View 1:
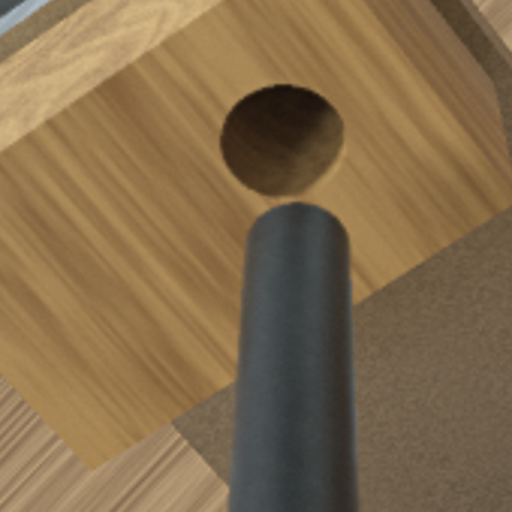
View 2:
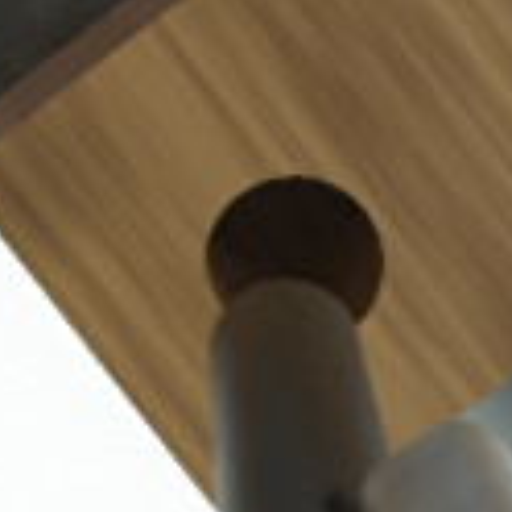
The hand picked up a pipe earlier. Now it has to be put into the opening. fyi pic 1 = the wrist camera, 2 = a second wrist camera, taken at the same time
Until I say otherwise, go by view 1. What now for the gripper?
Shift the pipe 1.2 mm to the left. Then guide it straight in.

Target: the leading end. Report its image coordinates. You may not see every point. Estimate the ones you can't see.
(297, 249)

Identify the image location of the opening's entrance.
(283, 141)

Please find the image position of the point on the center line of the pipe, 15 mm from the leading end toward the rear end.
(295, 362)

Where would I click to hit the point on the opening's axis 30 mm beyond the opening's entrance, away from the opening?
(279, 340)

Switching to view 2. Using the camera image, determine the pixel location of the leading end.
(284, 354)

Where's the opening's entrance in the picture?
(293, 264)

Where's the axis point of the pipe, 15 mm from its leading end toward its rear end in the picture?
(297, 436)

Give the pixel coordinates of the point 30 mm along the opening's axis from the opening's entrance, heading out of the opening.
(318, 405)

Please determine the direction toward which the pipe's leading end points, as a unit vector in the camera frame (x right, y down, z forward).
[0.00, -0.21, 0.98]

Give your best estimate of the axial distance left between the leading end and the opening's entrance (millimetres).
18.4 mm

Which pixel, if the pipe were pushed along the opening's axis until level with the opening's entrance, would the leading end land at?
(273, 273)

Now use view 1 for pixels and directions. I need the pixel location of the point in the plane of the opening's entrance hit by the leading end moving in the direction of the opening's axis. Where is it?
(298, 136)
